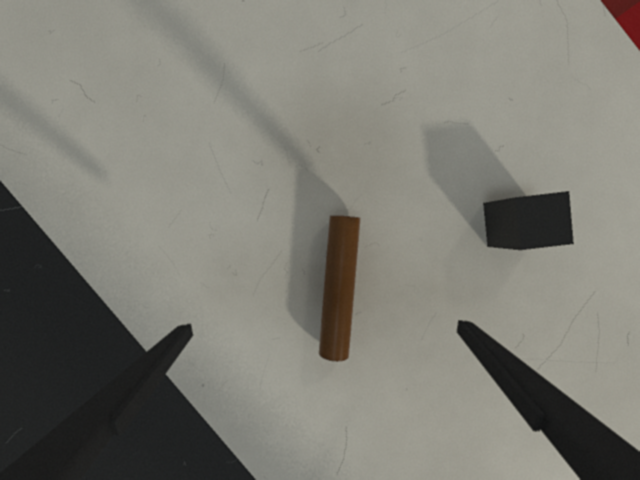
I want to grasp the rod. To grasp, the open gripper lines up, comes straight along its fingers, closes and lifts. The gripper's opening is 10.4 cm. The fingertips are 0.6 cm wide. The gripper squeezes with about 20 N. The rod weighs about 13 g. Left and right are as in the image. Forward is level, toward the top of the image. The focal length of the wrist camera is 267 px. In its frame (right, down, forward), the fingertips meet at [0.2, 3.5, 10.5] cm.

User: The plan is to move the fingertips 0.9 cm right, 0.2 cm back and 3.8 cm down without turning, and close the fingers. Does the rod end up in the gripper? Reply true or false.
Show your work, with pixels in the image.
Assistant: Open fingertips: [244, 306] and [438, 303]
Their height above the table: 0.5 cm
Way in: clear.
The fingers overlap it by 1.2 cm from their tips.
Width at the pads: 1.6 cm
Once gripped, the pads press on it head-on.
Weight: about 13 g
Center of mass: [339, 286]
The pads can hold that.
Answer: true

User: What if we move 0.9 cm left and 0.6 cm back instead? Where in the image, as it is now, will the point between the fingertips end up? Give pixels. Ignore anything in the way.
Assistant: [302, 342]

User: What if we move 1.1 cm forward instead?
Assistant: [324, 299]

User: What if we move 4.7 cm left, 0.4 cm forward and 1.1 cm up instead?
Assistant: [190, 326]

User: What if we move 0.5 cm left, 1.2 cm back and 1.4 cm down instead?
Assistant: [312, 342]

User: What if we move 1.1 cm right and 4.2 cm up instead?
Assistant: [370, 392]

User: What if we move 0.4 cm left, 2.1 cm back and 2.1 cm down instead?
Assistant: [314, 356]
